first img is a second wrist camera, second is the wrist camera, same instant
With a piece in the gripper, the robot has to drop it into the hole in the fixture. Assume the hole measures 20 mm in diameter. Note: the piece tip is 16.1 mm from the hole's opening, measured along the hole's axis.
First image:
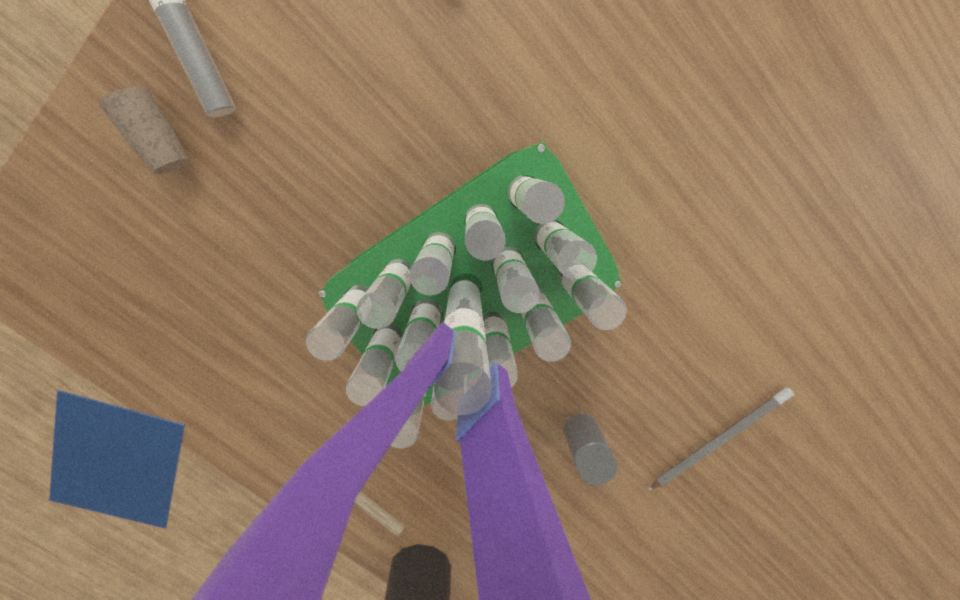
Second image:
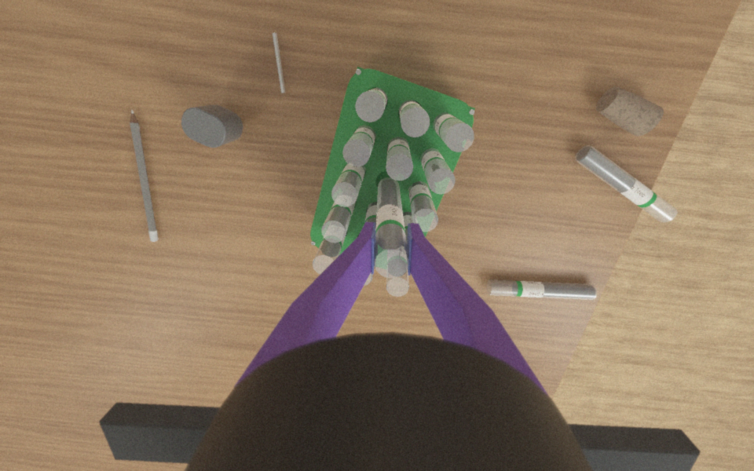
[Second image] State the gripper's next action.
Tilt the piece's rear end 3 degrees nearer to the camera, pivoting on its tip. Shift the piece 1.5 mm to the left. Then guide it straight in.

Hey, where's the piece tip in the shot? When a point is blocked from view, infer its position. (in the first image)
(464, 295)

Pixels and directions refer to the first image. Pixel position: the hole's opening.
(466, 288)

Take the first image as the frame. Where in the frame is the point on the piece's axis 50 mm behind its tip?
(464, 321)

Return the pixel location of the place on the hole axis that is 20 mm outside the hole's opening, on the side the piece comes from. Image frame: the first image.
(466, 298)

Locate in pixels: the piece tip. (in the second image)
(388, 187)

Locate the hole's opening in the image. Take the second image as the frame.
(387, 181)

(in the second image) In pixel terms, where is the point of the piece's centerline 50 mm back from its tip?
(389, 211)

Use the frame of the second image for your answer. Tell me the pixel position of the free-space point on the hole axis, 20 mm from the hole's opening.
(386, 188)

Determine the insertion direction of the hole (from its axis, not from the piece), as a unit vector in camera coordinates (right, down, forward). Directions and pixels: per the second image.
[0.05, -0.42, 0.90]

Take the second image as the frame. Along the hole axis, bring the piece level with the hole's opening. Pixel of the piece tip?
(388, 181)

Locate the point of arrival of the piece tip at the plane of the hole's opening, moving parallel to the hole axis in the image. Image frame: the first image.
(464, 287)
